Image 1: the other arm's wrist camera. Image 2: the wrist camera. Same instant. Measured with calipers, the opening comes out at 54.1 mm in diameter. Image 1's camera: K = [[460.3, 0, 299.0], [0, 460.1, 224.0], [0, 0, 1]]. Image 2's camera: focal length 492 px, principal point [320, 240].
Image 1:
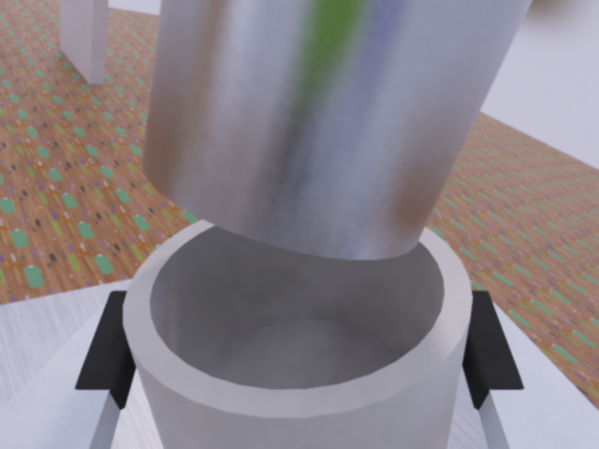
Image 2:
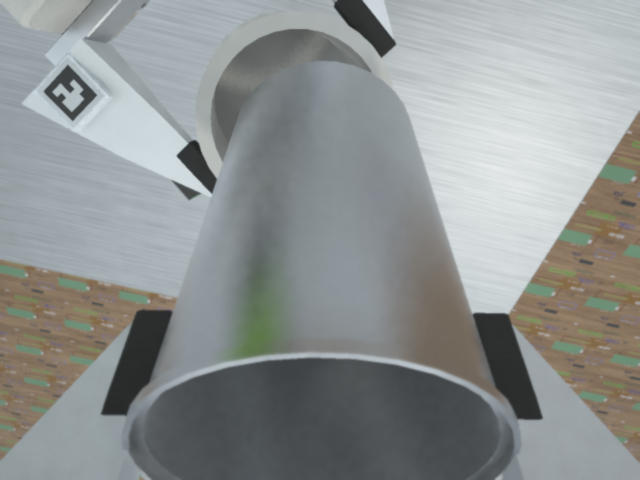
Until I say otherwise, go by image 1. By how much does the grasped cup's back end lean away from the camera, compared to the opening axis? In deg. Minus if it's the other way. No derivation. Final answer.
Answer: 7

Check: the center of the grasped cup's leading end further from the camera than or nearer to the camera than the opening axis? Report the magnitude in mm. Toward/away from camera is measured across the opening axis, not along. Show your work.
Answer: Image 1: leading end at [286, 188], opening at [296, 273]
Image 2: leading end at [323, 147], opening at [299, 122]
Let g be the gap along the axis, d the offset away from image 1's camera, and s the offset to the right in image 1
s ≈ -0.7 mm
In image 1 it looks 15.9 mm out along the axis: 0.8 g + 0.59 d = 15.9
In image 2 it looks 9.6 mm out along the axis: 0.23 g + 0.94 d + 0.23 s = 9.6
Solving: g = 14.9 mm, d = 6.7 mm
=> 6.7 mm further

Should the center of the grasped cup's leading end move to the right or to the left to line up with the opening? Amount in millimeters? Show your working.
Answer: Leading end at [286, 188], opening at [296, 273]
Gap along the axis ≈ 14.8 mm
Pushed straight in, it lands at [291, 253]
Its miss has a component of 3.6 px to the left
Scale that way ≈ 5.1 px/mm
Offset = 3.6 / 5.1 = 0.7 mm
=> 0.7 mm right

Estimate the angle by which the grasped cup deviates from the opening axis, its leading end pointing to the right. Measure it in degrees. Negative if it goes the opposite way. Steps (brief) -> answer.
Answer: Leading end at [286, 188]
30 mm back along its center line: [335, 18]
If it were straight, that would be at [272, 11]
The difference has a component of 63.7 px to the right
At about 6.35 px/mm, that's 63.7 / 6.35 = 10.0 mm
Its back end leans asin(10.0 / 30) = 19° that way, so its leading end points to the left
=> -19
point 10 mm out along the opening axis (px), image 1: [292, 228]
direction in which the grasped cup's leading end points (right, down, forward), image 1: [-0.28, 0.89, 0.37]
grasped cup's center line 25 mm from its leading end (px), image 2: [323, 201]
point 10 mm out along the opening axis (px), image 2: [303, 129]
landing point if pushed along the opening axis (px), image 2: [315, 136]

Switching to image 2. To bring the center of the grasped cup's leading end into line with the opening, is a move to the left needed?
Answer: yes

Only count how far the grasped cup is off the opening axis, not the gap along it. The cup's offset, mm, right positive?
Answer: 5.2 mm
